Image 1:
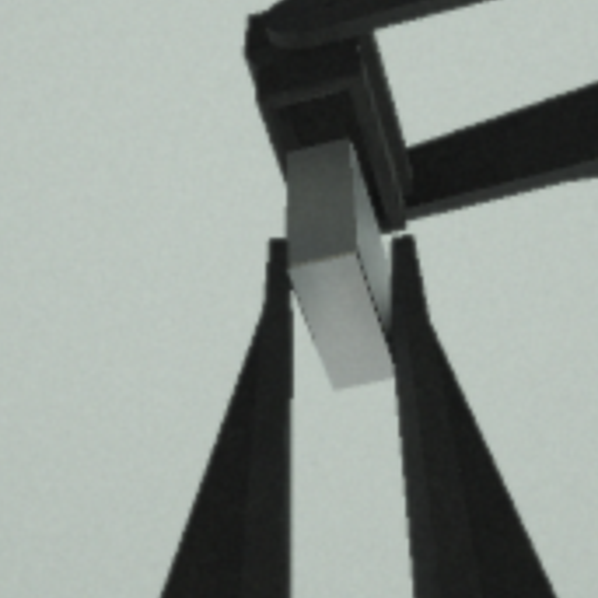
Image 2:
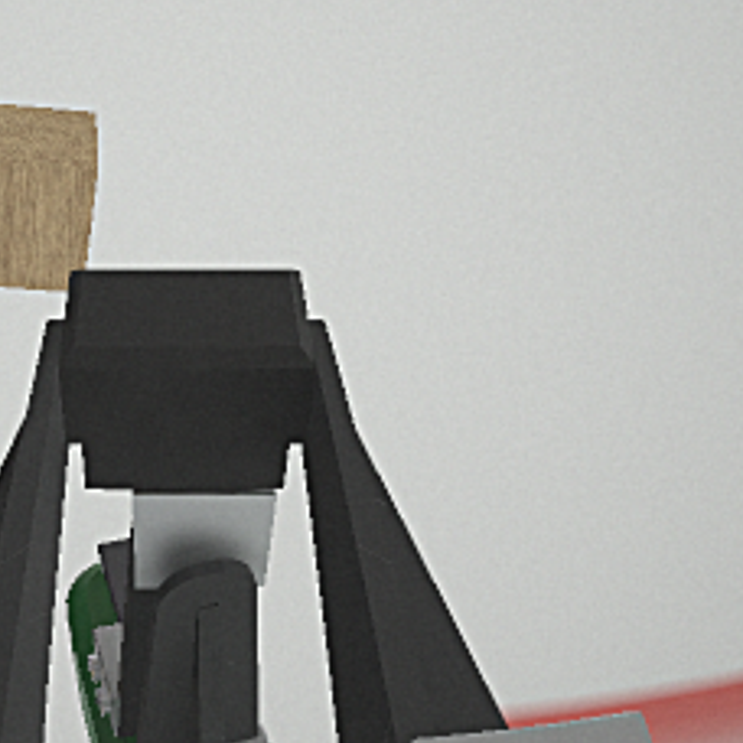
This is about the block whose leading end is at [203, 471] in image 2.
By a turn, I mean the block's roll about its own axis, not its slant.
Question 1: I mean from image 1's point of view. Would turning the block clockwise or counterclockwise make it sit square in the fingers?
Clockwise
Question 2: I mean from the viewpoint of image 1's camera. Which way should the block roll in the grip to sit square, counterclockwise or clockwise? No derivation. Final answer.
Clockwise
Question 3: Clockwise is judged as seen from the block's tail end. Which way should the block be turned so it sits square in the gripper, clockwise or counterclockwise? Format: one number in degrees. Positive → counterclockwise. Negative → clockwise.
-15
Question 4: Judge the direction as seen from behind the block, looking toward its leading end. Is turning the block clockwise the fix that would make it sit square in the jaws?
Yes
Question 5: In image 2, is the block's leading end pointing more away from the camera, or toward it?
Toward
